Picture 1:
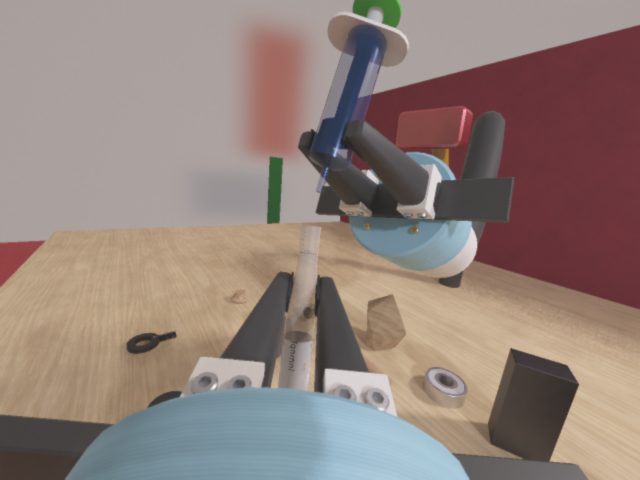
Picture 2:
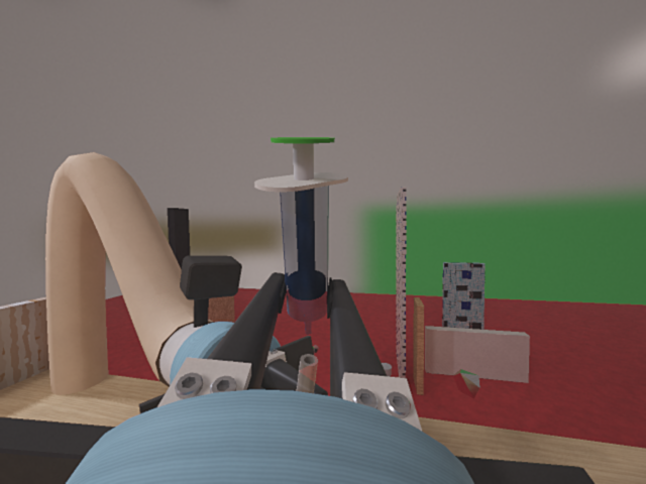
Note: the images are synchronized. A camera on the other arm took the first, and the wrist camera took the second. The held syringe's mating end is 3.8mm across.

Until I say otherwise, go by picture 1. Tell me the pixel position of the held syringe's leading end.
x=318, y=192
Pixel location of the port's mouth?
x=311, y=225
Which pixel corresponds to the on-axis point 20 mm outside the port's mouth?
x=316, y=184
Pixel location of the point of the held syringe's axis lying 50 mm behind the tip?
x=350, y=92
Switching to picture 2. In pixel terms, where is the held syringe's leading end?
x=308, y=332
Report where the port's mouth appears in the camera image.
x=309, y=359
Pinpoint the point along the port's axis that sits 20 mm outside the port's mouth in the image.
x=313, y=326
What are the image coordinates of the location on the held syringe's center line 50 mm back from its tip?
x=305, y=242
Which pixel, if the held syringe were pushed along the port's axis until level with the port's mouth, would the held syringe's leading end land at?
x=304, y=359
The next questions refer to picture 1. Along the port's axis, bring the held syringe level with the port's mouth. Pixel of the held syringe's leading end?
x=314, y=226
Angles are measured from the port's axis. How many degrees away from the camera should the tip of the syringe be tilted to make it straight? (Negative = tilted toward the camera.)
2°
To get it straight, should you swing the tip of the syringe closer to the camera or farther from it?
farther
